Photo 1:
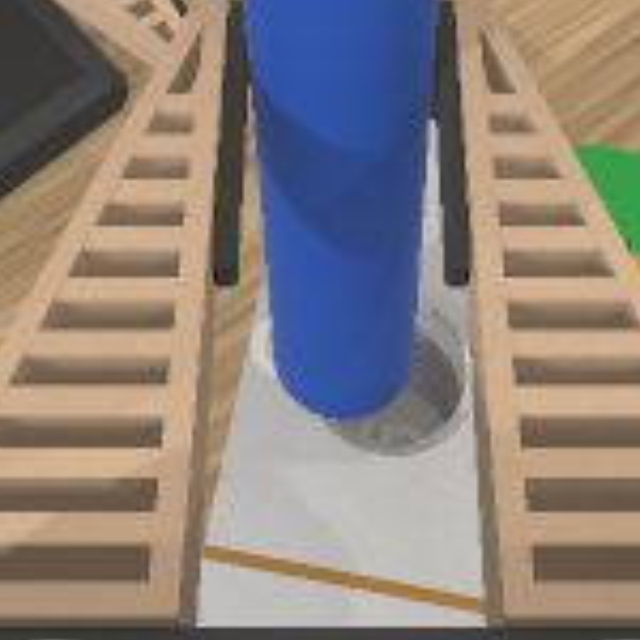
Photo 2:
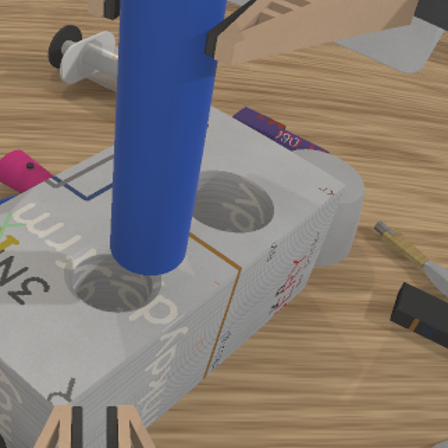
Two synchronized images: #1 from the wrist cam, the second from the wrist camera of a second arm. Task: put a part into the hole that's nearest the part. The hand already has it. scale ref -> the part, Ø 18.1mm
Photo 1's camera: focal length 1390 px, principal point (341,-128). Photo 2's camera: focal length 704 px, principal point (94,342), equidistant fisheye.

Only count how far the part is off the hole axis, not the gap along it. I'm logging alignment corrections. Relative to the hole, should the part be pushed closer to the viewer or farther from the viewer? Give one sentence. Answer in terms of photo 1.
It should be pushed farther from the viewer.

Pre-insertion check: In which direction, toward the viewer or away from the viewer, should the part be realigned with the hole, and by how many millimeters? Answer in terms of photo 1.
Away from the viewer, 3.2 mm

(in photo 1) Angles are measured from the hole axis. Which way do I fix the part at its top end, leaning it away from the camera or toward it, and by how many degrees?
Toward the camera, 7°

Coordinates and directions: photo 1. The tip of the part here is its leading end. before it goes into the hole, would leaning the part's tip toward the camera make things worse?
yes

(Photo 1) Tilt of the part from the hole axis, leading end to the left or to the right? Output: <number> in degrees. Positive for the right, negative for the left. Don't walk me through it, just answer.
1

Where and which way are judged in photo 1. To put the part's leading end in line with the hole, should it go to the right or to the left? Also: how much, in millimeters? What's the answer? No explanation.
right, 6.5 mm

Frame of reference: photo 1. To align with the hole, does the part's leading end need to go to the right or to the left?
right
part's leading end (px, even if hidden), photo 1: (343,355)
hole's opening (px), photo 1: (392,362)
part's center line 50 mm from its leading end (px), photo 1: (341,127)
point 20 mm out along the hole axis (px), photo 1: (397,307)
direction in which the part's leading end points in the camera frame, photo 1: [0.00, 0.72, 0.70]
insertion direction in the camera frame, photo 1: [0.00, 0.62, 0.79]
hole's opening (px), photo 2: (113,276)
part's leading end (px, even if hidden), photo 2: (147,249)
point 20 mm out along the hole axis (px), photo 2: (122,214)
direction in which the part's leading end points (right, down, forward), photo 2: [-0.01, 0.55, 0.84]
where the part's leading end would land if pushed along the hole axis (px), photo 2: (141,281)
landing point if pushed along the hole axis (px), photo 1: (343,383)
